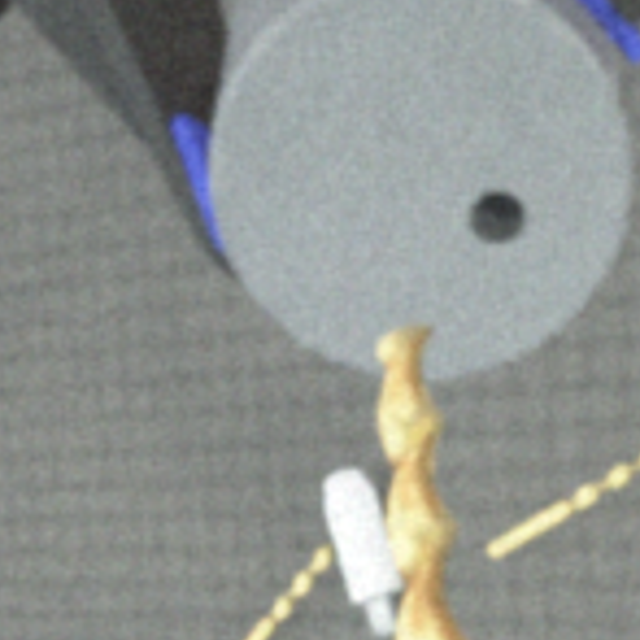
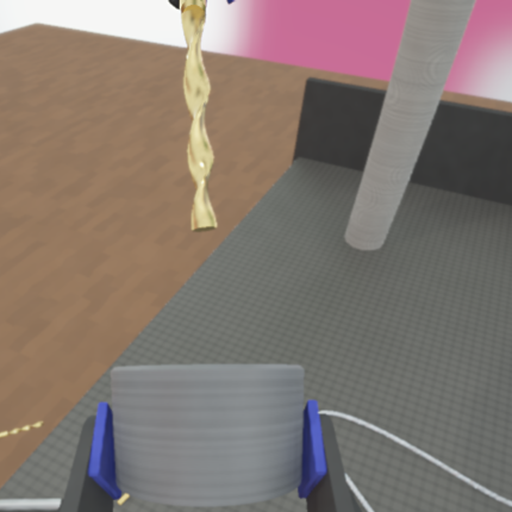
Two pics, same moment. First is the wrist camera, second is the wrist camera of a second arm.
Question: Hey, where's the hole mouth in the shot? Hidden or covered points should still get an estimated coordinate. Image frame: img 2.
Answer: (188, 367)
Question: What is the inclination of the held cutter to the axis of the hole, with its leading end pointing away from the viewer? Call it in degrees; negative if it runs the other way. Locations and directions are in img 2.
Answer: -2
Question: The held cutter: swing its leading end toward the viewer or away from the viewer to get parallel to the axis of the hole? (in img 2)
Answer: Away
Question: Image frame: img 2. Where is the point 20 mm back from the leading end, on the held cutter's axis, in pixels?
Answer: (198, 111)
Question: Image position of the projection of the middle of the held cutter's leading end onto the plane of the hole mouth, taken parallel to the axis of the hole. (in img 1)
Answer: (404, 175)
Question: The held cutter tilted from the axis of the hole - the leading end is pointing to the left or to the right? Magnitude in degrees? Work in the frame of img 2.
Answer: Right, 2 degrees
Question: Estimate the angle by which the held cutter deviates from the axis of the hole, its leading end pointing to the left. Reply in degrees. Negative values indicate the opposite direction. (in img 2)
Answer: -2
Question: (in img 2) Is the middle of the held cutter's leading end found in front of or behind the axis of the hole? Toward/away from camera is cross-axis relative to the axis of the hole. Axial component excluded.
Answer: In front
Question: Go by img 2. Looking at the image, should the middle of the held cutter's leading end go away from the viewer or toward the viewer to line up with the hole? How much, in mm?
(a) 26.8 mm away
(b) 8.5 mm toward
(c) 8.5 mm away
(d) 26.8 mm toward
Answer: c
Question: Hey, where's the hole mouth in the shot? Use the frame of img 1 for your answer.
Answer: (497, 220)
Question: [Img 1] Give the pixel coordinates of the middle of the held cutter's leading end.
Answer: (405, 340)
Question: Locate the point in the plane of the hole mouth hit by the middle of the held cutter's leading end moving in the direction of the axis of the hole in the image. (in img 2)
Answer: (206, 366)
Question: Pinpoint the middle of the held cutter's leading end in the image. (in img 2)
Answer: (204, 229)
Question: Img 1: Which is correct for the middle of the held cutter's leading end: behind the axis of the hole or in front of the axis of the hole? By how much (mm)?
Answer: In front, 4.5 mm
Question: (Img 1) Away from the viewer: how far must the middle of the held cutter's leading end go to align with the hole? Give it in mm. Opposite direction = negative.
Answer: 4.5
